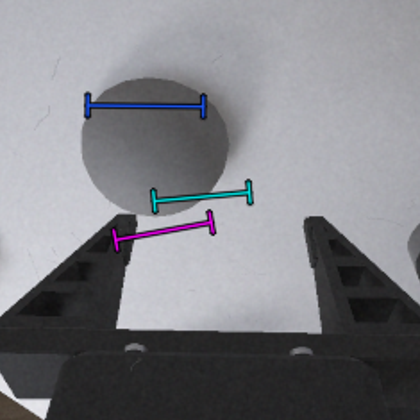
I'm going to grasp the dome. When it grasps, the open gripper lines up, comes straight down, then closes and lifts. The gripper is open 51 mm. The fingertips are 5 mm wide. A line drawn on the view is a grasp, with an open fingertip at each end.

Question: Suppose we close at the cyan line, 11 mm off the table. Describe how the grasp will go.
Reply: A finger hits the dome on the way in.
